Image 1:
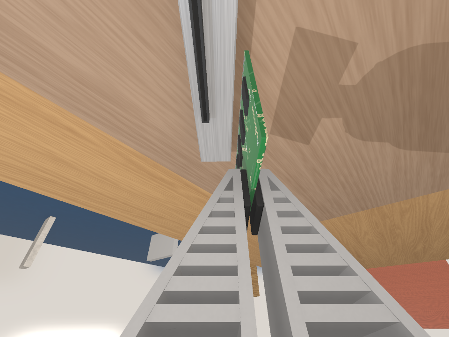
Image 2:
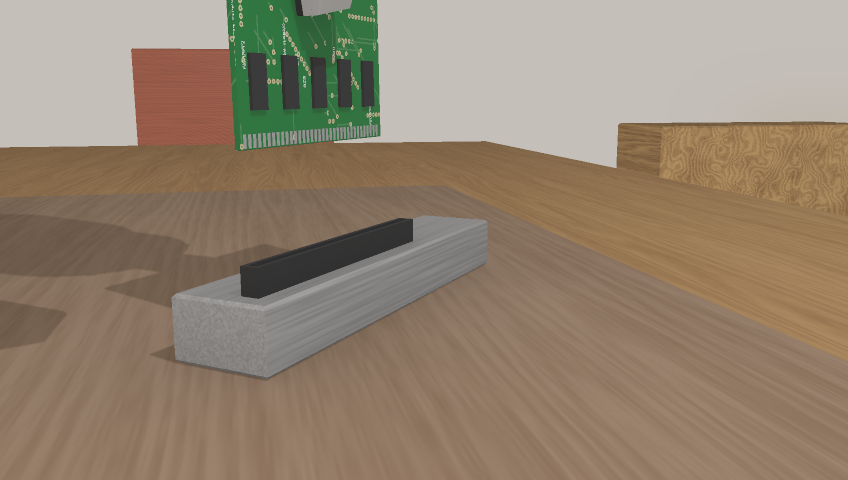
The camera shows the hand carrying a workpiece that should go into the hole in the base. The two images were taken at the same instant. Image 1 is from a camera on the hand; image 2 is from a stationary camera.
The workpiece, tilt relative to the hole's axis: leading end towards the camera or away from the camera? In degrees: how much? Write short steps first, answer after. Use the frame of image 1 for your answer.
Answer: If it were straight, the workpiece would be seen about 41° from end-on
It's seen about 41° from end-on
Its back end leans 41 - 41 = 0°
So: 0°
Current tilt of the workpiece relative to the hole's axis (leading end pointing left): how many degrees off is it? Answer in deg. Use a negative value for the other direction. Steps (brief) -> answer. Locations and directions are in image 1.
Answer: Leading end at (239,126)
20 mm back along its center line: (243,155)
If it were straight, that would be at (242,155)
The difference has a component of 0.6 px right
At about 2.16 px/mm, that's 0.6 / 2.16 = 0.3 mm
Its back end leans asin(0.3 / 20) = 1° that way, so its leading end points left
So: 1
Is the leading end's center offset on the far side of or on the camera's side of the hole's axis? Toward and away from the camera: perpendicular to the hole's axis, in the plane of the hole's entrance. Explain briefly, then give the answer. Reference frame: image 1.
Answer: Image 1: leading end at (239,126), hole at (200,63)
Image 2: leading end at (318,142), hole at (340,238)
Let g be the gap along the axis, d the offset away from image 1's camera, and s the offset to the right in image 1
s ≈ 20.4 mm
In image 1 it looks 24.4 mm out along the axis: 0.42 g + 0.89 d - 0.19 s = 24.4
In image 2 it looks 28.5 mm out along the axis: 0.98 g + 0.15 d + 0.1 s = 28.5
Solving: g = 23.9 mm, d = 20.5 mm
So: far side
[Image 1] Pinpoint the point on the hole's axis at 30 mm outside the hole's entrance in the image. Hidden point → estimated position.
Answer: (195,97)
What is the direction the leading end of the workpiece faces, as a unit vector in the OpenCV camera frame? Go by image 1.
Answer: [-0.02, -0.80, 0.60]
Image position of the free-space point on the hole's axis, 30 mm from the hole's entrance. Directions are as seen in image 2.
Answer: (337,124)
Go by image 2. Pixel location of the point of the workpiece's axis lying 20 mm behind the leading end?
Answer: (315,73)
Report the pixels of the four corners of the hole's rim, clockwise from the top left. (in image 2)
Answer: (249,264), (399,219), (406,219), (258,265)
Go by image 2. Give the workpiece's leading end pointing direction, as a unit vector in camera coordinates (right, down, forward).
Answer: [0.01, 0.98, 0.18]
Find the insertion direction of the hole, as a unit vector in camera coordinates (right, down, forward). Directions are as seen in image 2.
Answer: [0.00, 0.98, 0.19]
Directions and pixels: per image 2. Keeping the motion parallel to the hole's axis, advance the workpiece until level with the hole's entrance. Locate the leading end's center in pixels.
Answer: (320,221)
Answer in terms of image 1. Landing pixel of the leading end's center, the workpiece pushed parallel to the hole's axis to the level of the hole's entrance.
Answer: (237,99)
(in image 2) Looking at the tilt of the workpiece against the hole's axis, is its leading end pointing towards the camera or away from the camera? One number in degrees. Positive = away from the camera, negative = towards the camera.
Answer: 0
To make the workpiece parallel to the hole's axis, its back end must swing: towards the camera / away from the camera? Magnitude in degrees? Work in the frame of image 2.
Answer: 0°
